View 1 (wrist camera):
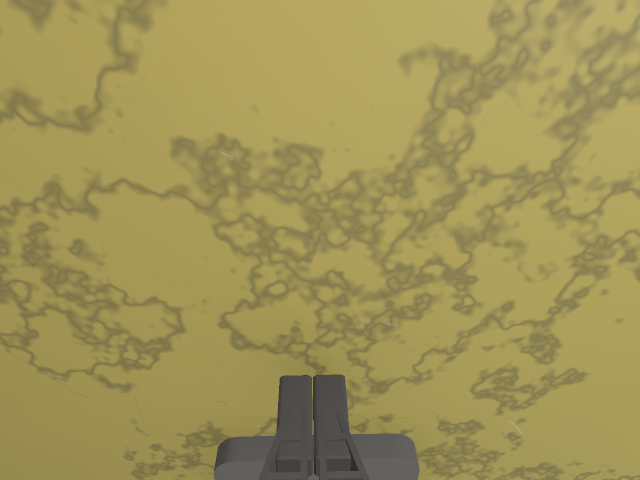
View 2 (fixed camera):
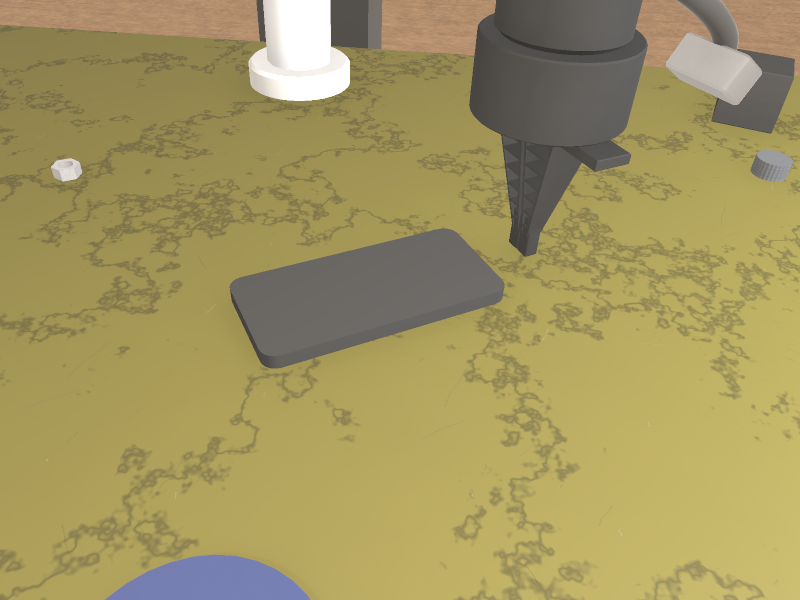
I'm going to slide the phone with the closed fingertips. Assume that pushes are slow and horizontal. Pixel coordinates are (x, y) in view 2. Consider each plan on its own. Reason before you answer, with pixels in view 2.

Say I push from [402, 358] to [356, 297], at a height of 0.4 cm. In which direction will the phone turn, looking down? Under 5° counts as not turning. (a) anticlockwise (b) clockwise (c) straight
Center of mass: [369, 290]
Looking along the push, its line passes 0.9 cm left of the center of mass.
Pushing on the left turns it clockwise.
Answer: b

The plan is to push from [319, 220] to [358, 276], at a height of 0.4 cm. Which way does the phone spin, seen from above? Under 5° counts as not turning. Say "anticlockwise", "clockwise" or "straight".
Center of mass: [369, 290]
The line of the push goes through the center of mass.
That leaves almost no lever to turn it.
Answer: straight

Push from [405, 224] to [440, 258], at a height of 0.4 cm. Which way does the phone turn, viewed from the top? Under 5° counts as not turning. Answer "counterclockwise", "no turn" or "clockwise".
Center of mass: [369, 290]
Looking along the push, its line passes 5.3 cm left of the center of mass.
Pushing on the left turns it clockwise.
Answer: clockwise
